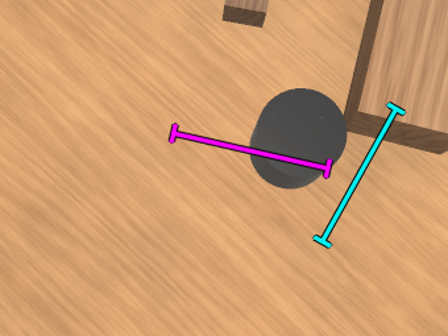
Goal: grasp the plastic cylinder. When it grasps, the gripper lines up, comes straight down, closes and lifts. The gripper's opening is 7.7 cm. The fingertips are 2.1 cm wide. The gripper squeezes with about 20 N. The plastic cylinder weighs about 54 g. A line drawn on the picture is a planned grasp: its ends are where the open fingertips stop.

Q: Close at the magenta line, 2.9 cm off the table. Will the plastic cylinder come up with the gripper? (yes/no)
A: no
